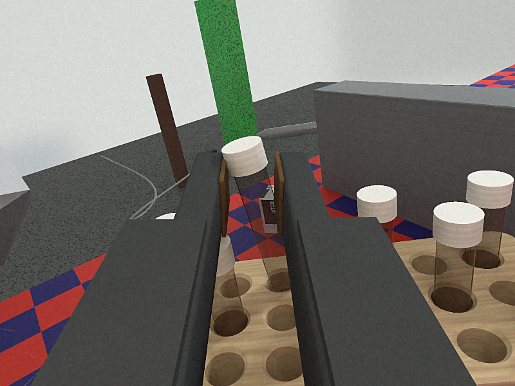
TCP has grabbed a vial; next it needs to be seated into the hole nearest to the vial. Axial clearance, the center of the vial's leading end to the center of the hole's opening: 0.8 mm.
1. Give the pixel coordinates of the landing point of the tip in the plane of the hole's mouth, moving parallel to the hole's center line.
(284, 282)
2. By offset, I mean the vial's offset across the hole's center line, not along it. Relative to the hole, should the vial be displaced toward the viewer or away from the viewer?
Away from the viewer
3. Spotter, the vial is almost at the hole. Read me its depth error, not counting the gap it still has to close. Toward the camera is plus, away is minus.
+2.7 mm
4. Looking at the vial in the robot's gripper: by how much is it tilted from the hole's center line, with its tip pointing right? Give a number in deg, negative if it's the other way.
+6
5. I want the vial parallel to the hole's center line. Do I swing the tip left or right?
Left
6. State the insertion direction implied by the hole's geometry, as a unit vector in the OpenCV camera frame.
[0.16, 0.89, 0.42]
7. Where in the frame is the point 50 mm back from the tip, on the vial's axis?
(256, 193)
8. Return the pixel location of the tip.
(284, 281)
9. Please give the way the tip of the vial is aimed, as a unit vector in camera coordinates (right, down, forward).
[0.27, 0.86, 0.44]
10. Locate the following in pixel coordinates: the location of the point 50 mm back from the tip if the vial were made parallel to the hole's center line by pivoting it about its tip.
(269, 189)
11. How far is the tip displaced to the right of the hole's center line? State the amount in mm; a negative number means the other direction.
+1.4
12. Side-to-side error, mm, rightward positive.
1.4 mm
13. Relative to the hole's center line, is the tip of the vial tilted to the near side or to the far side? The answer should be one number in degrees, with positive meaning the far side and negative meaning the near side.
+2
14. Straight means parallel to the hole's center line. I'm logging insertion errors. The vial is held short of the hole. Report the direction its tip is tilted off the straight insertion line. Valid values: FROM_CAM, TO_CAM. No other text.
FROM_CAM
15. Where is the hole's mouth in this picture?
(281, 279)
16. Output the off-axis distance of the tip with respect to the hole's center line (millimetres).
3.1 mm
